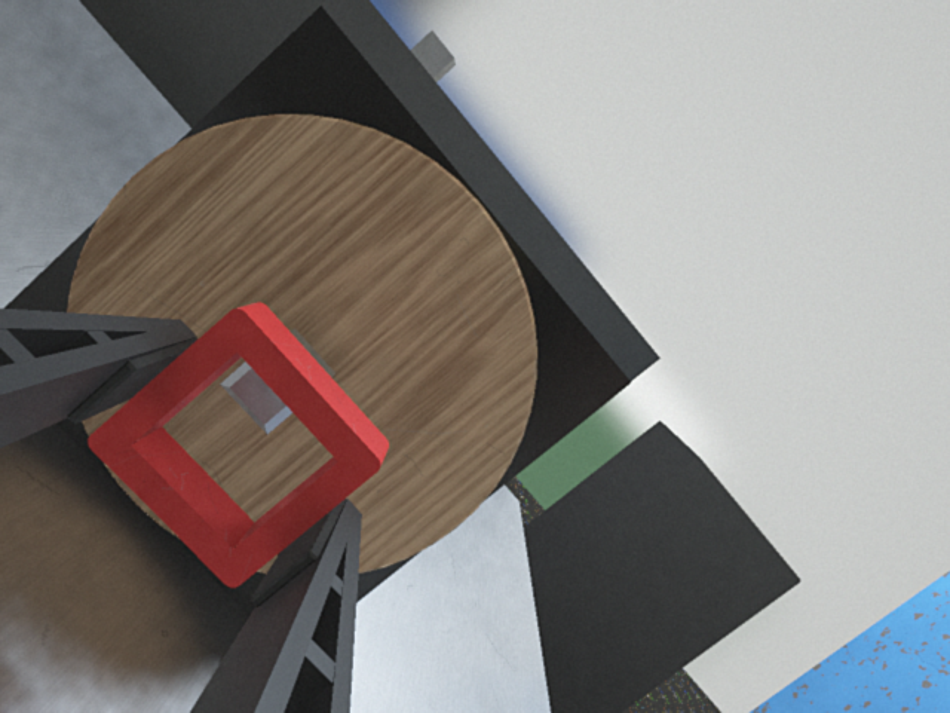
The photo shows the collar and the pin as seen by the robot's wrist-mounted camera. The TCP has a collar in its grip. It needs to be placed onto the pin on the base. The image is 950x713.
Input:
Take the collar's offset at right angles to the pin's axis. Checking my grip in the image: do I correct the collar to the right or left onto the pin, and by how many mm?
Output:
Left, 1.6 mm
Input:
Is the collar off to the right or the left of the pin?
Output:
It's off to the right.
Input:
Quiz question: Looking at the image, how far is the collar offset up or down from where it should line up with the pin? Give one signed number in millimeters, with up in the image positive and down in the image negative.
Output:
-6.4 mm
